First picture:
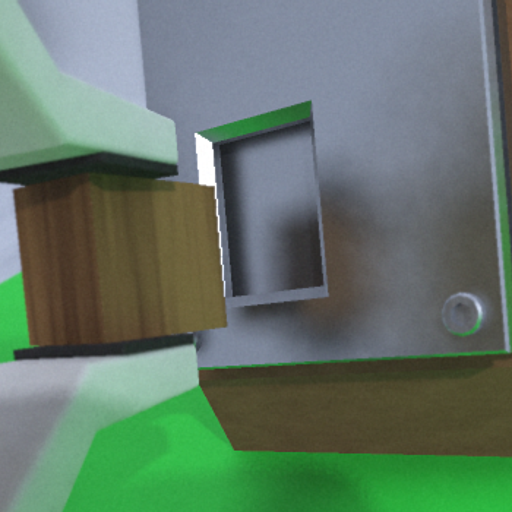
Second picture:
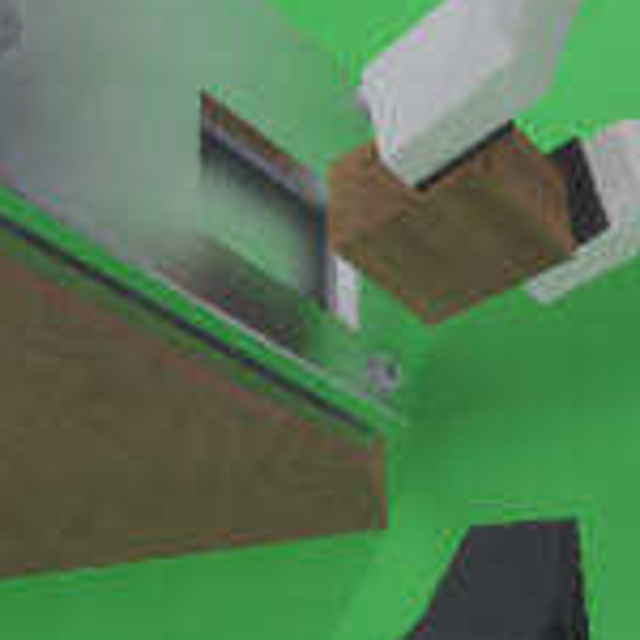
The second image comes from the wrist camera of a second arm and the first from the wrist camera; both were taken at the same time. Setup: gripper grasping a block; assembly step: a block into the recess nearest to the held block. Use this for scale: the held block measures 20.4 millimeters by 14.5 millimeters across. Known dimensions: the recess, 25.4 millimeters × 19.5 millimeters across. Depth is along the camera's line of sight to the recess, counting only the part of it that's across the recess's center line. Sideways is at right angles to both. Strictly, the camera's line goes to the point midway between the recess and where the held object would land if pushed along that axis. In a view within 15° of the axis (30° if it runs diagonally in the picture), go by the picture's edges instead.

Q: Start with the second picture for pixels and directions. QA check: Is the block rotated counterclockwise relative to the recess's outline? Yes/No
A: No

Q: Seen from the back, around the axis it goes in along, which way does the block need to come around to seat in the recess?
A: Counterclockwise

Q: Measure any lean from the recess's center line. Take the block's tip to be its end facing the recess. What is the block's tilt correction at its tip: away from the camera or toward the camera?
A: The tip needs 2° away from the camera.

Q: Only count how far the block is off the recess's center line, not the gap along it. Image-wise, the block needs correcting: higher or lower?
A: Higher
